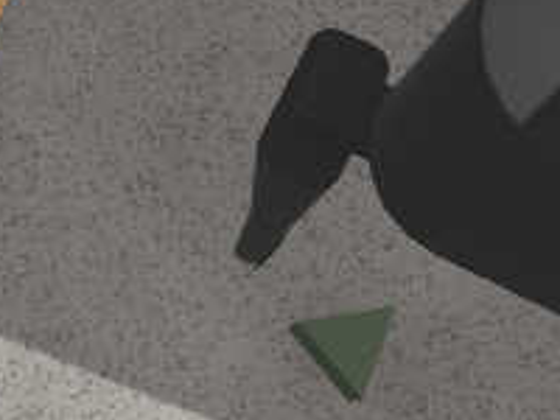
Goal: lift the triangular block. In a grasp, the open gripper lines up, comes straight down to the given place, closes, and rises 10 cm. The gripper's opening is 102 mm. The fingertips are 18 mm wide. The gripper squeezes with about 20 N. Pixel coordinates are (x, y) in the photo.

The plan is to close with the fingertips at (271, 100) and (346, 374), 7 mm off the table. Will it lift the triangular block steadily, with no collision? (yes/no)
no
